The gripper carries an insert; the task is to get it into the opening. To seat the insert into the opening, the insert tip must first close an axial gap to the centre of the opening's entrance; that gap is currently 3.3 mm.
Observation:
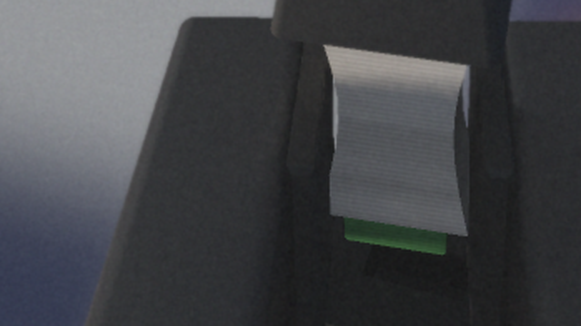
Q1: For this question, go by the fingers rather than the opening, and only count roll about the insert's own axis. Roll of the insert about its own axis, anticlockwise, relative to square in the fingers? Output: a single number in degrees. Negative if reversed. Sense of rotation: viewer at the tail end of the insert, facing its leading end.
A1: -10
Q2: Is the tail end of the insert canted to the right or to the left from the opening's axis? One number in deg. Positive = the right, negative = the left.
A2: 0
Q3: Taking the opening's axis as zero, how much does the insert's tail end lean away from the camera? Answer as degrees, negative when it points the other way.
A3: -2
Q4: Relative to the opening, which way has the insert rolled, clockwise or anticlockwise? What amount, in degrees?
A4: anticlockwise, 7 degrees
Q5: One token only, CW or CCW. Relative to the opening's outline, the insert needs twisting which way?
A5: CW
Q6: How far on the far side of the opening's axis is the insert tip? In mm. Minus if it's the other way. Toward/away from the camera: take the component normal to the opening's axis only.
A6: 2.2
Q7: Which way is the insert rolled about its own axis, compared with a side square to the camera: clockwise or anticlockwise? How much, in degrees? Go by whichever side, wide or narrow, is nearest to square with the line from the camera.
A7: clockwise, 10 degrees
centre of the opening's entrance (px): (419, 266)
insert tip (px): (399, 227)
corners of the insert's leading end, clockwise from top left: (356, 200), (450, 215), (443, 255), (347, 239)
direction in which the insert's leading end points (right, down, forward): [0.00, 0.66, 0.75]
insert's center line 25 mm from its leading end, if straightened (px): (401, 51)
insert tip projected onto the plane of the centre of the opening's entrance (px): (399, 246)
